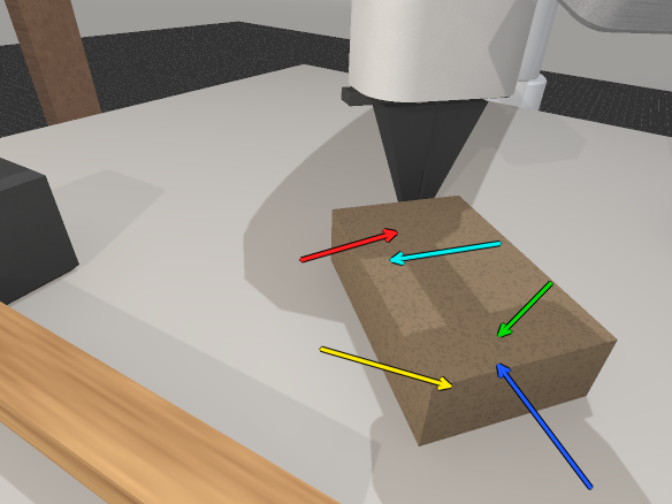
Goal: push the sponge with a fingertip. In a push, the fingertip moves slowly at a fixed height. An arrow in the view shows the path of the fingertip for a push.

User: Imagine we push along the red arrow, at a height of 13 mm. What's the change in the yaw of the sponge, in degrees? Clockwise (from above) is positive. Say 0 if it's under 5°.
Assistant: 31
